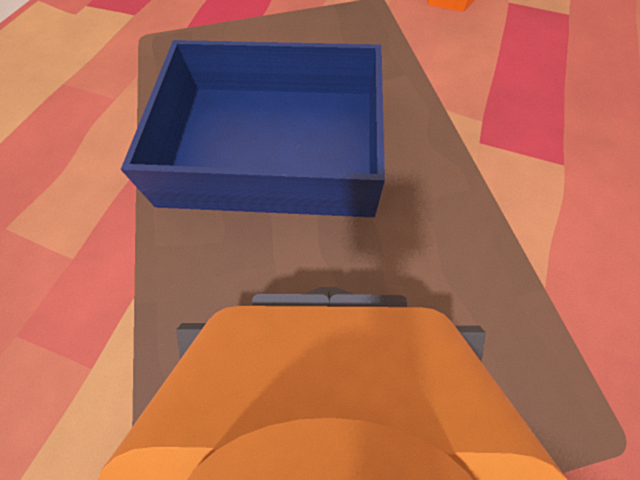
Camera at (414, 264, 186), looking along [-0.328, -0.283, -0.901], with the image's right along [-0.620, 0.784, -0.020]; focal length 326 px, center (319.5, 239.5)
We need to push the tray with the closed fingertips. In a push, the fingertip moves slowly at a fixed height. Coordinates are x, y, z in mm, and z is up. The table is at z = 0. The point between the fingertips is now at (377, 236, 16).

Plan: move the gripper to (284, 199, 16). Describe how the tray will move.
It slides, and turns counterclockwise by about 20° (seen from above).
